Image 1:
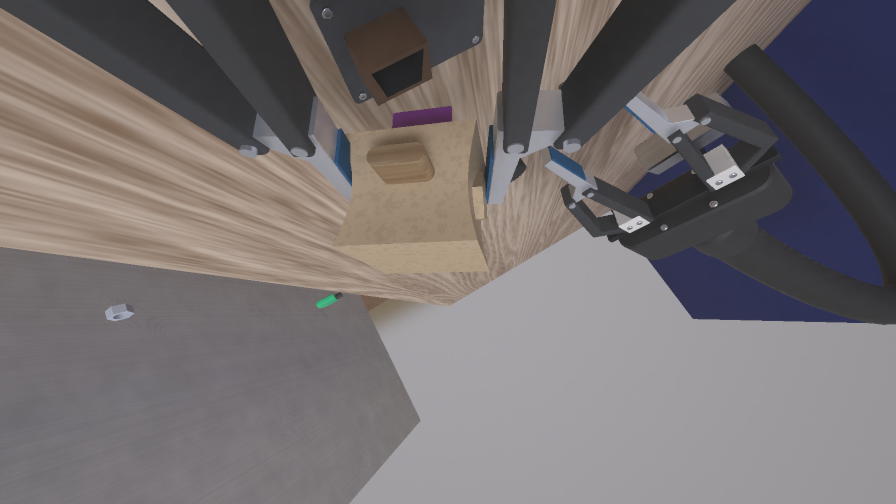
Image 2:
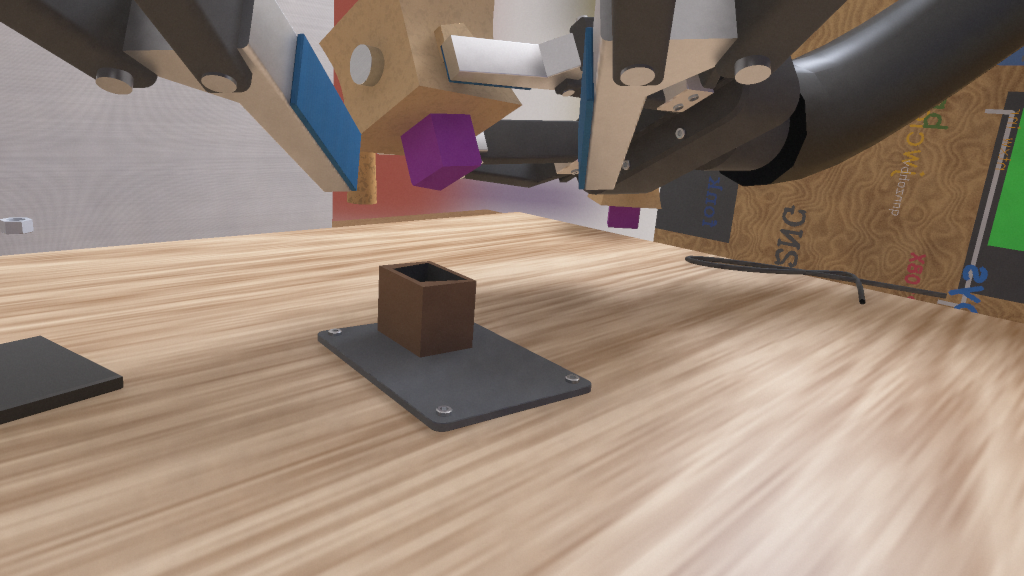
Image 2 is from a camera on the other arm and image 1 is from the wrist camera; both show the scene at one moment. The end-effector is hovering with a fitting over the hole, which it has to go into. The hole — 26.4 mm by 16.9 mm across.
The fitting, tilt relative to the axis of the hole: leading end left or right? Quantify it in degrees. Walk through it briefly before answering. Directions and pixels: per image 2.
Leading end at [444, 177]
50 mm back along its center line: [413, 48]
If it were straight, that would be at [452, 25]
The difference has a component of 38.8 px left
At about 2.92 px/mm, that's 38.8 / 2.92 = 13.3 mm
Its tail end leans asin(13.3 / 50) = 15° that way, so its leading end points right
=> right, 15 degrees

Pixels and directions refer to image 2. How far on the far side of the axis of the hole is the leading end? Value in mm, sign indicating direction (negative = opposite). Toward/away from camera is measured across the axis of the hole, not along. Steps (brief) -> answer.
Image 2: leading end at [444, 177], hole at [426, 272]
Image 1: leading end at [427, 120], hole at [401, 75]
Let g be the gap along the axis, d the offset away from image 2's camera, and s the offset to the right in image 2
s ≈ 4.5 mm
In image 2 it looks 33.7 mm out along the axis: 0.97 g + 0.25 d = 33.7
In image 1 it looks -1.2 mm across the axis (right is positive): -0.69 d + 0.73 s = -1.2
Solving: g = 33.1 mm, d = 6.5 mm
=> +6.5

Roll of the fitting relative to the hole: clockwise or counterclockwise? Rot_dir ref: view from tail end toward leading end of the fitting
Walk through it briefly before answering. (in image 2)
Across its leading end, its midline runs from [428, 176] to [459, 178]
Matched to the hole, that would run from [426, 177] to [461, 177]
So it's rolled about 8° counterclockwise
=> counterclockwise

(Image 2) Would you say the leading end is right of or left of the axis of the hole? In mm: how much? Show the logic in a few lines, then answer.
Leading end at [444, 177], hole at [426, 272]
Gap along the axis ≈ 33.1 mm
Pushed straight in, it lands at [439, 269]
Its miss has a component of 12.7 px right
Scale that way ≈ 2.81 px/mm
Offset = 12.7 / 2.81 = 4.5 mm
=> right, 4.5 mm

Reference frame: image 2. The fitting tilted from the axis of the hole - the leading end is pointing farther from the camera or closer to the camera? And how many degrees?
closer, 26 degrees

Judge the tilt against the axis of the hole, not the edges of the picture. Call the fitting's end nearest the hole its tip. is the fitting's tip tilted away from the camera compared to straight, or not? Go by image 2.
no
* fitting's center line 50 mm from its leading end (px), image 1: [422, 233]
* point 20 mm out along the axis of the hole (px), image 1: [421, 106]
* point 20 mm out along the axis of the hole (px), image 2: [429, 216]
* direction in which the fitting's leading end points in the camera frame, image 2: [0.24, 0.96, -0.15]
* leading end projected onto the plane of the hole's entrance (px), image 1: [392, 66]

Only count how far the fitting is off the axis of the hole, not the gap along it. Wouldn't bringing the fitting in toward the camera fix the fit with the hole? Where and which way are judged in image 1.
No

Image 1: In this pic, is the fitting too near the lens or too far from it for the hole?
Too near
